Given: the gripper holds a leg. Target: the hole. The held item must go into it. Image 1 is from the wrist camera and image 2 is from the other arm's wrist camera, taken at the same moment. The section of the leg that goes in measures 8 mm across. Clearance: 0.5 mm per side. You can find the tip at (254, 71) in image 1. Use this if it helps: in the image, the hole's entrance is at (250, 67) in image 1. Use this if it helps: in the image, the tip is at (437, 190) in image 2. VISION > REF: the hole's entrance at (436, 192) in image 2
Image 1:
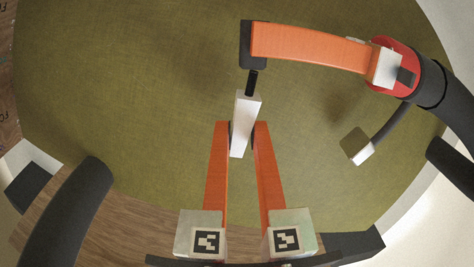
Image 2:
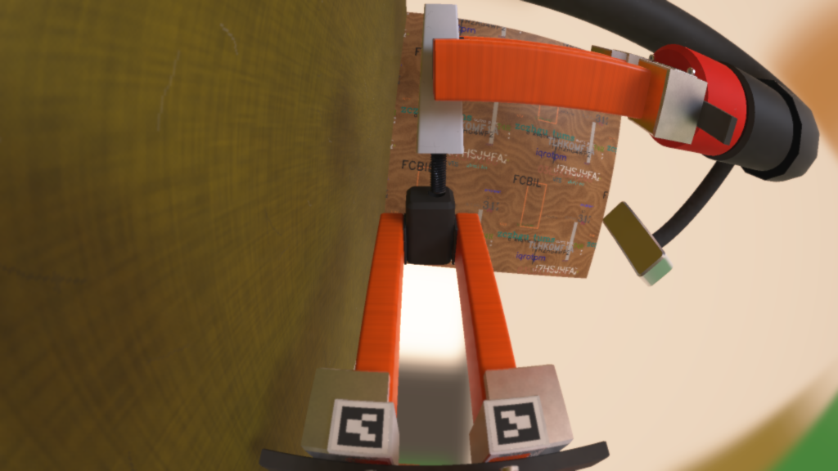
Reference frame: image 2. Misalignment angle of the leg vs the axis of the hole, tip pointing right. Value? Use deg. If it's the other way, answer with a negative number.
1
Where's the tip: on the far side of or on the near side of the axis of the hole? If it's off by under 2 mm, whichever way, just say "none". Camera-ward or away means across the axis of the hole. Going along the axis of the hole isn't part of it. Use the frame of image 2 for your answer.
near side
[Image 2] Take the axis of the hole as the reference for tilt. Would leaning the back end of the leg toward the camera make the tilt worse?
No
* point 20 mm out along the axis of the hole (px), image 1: (249, 90)
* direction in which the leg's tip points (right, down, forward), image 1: [0.17, -0.80, -0.57]
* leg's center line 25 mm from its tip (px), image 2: (438, 141)
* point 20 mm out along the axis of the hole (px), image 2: (437, 156)
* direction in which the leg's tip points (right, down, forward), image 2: [0.00, 0.87, 0.49]
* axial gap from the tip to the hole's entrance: 2.7 mm
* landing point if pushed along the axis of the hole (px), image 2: (437, 195)
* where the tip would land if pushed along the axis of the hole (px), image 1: (254, 67)
